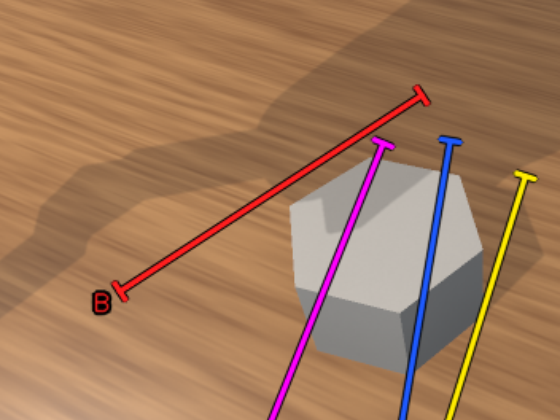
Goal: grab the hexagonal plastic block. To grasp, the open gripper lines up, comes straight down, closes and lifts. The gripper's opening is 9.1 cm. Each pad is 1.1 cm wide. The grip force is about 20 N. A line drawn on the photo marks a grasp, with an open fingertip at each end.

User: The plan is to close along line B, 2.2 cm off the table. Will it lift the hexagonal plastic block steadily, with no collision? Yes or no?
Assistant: No
